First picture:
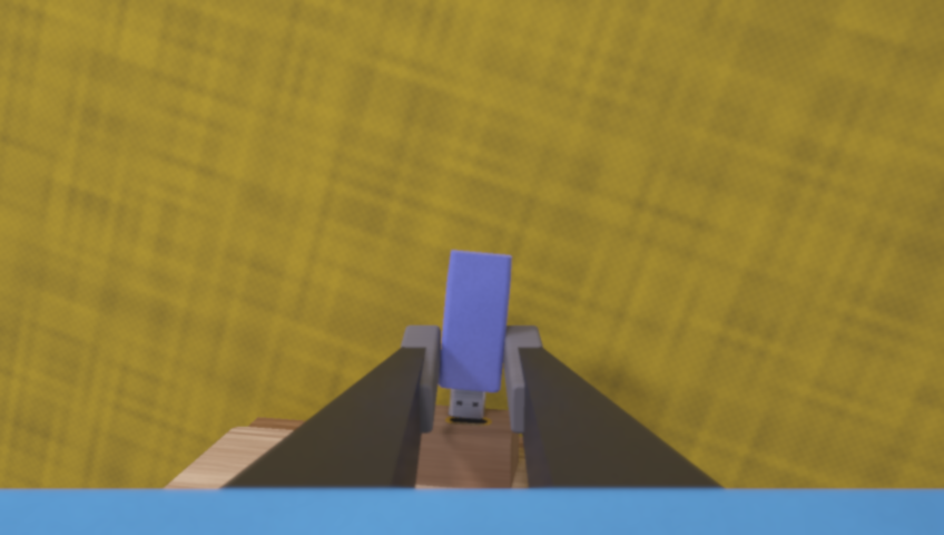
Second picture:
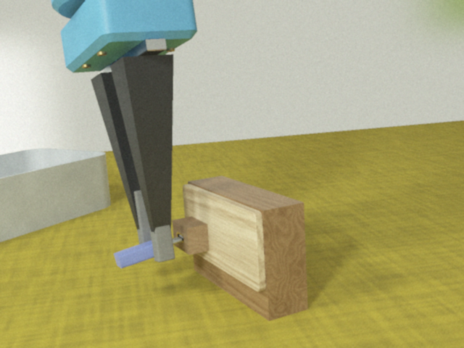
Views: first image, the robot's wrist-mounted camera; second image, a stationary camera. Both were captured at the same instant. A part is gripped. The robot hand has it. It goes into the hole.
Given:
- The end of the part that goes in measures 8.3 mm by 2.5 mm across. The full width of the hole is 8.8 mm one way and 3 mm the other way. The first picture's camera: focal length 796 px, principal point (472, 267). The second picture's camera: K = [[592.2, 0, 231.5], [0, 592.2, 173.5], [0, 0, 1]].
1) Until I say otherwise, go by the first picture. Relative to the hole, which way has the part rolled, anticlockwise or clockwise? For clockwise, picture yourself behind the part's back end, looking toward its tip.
anticlockwise

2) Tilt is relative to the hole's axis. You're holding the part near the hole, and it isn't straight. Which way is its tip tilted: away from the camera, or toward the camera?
toward

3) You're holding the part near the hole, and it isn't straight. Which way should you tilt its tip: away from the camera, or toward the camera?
away

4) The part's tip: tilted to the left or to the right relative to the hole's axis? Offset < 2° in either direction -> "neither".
left

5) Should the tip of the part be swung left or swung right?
It should be swung right.

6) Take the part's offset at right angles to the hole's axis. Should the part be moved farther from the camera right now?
No

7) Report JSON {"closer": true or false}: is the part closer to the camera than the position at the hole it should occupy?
{"closer": false}

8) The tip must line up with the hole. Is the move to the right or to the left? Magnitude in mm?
1 mm right
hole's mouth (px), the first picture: (468, 420)
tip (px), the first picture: (466, 416)
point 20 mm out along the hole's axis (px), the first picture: (468, 336)
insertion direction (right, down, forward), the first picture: [0.00, 0.98, 0.22]
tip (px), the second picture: (180, 239)
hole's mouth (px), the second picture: (180, 237)
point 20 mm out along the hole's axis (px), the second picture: (147, 244)
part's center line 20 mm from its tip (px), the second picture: (147, 250)
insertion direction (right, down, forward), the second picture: [0.88, -0.14, 0.46]
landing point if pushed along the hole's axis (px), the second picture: (181, 239)
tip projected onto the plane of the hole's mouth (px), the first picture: (466, 419)
